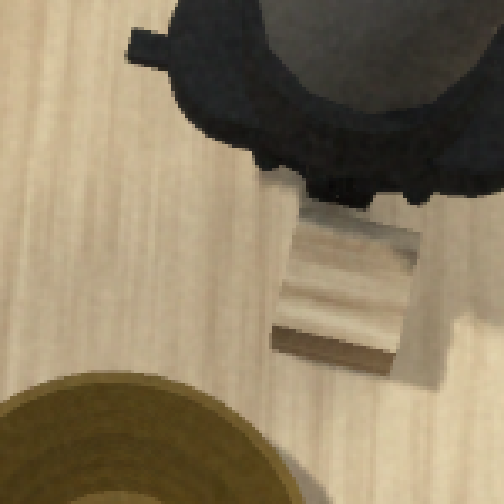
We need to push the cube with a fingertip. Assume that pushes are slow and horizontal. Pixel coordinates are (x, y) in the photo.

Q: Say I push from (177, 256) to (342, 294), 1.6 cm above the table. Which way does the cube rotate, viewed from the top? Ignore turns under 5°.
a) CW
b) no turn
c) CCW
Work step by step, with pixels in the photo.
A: In the photo, it goes mostly right.
The center of mass is at (344, 292).
The push's line passes through the center of mass.
Pushing right, through the center of mass, slides it with almost no turn.
Answer: b
